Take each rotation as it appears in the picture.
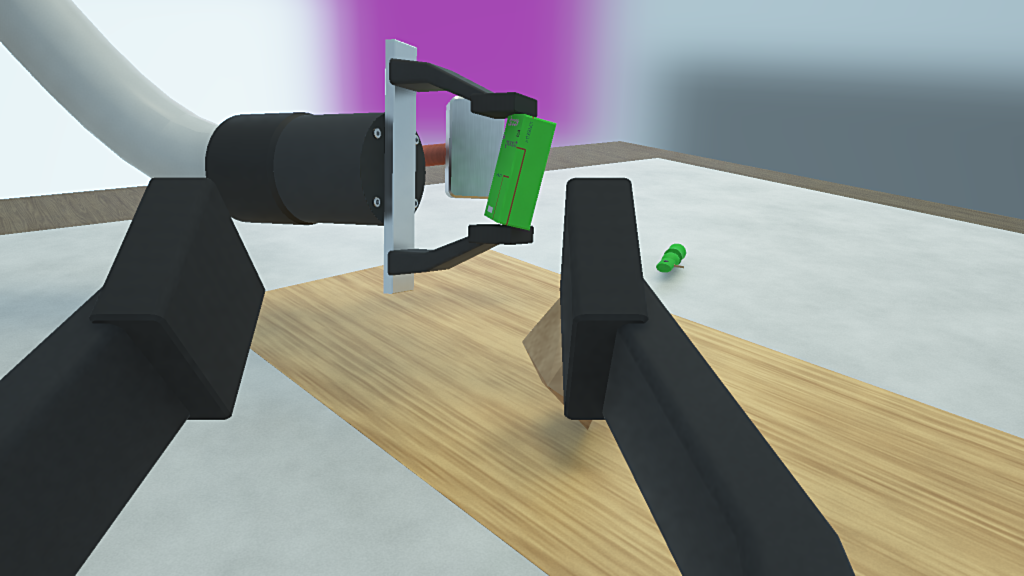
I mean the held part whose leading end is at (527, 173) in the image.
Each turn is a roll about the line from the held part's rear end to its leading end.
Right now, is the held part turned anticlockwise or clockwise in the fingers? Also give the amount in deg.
11 degrees clockwise
